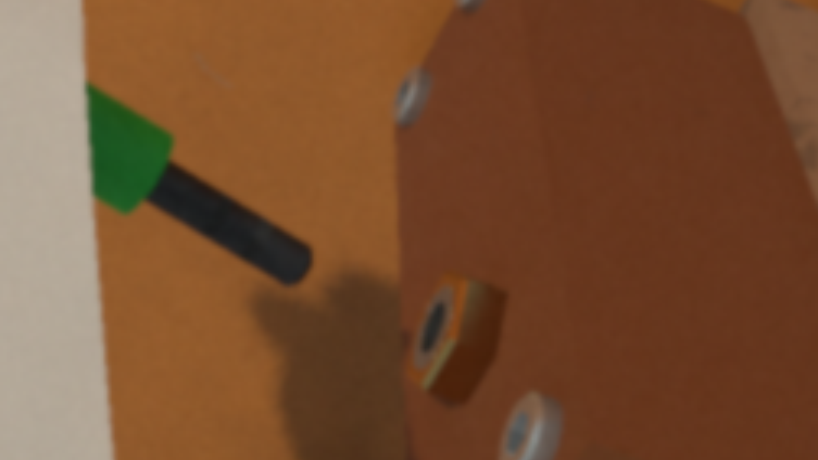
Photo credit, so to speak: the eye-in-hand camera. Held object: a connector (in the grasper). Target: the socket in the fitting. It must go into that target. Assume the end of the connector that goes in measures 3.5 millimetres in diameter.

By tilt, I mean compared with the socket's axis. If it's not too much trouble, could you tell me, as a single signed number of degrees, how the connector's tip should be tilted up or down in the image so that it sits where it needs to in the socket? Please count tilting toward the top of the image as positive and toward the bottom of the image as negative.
+10°

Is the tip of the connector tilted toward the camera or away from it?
away
